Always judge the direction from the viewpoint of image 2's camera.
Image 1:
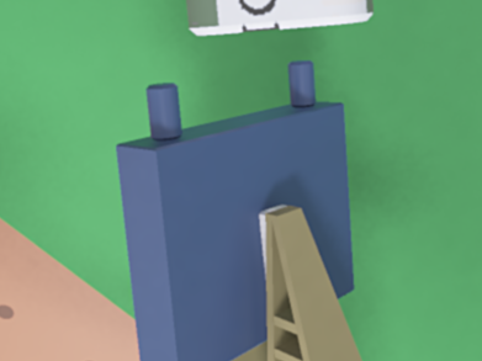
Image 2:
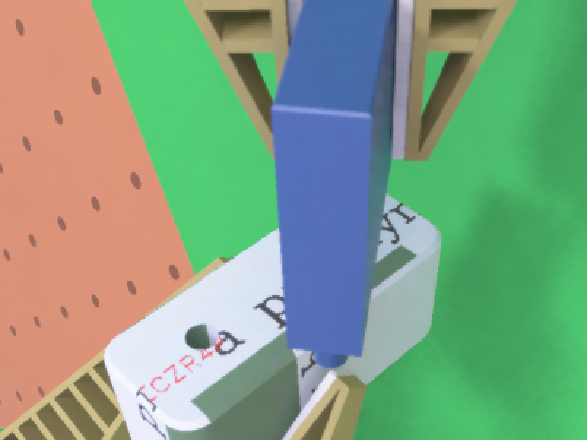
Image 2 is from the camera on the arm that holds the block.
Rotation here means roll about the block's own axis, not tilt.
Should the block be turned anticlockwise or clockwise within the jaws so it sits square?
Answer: anticlockwise

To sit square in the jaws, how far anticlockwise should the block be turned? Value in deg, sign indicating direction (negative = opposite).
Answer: 7
